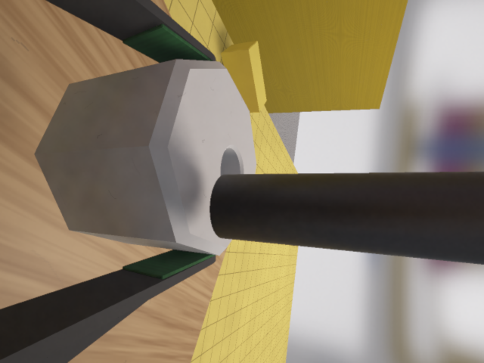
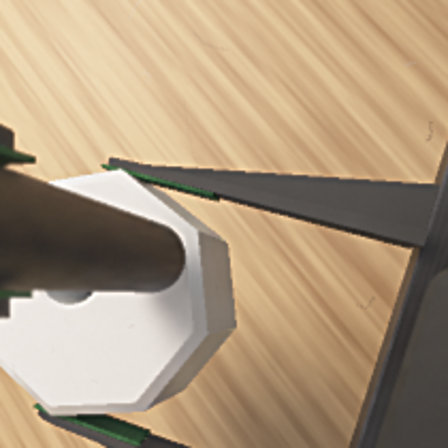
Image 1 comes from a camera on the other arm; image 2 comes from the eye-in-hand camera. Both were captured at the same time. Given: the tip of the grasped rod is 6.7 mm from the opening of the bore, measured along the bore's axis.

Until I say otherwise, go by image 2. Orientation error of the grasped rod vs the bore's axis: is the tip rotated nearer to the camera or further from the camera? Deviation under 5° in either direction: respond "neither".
neither
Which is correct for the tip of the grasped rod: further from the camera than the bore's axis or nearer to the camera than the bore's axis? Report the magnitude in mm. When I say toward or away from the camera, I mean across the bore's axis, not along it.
Nearer, 20 mm
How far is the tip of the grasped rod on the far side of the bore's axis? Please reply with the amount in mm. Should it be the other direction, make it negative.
-20
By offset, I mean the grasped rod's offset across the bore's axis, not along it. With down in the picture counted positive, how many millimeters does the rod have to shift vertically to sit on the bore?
5 mm
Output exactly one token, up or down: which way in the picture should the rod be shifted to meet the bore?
down
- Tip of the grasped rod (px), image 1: [225, 206]
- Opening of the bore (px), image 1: [233, 172]
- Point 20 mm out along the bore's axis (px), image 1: [303, 171]
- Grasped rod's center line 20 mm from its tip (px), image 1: [324, 210]
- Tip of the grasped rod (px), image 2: [150, 257]
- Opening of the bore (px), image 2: [67, 270]
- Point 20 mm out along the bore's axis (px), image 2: [25, 267]
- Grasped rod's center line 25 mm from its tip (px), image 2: [106, 249]
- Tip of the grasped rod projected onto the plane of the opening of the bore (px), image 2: [160, 259]
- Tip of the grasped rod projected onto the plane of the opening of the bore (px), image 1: [198, 204]
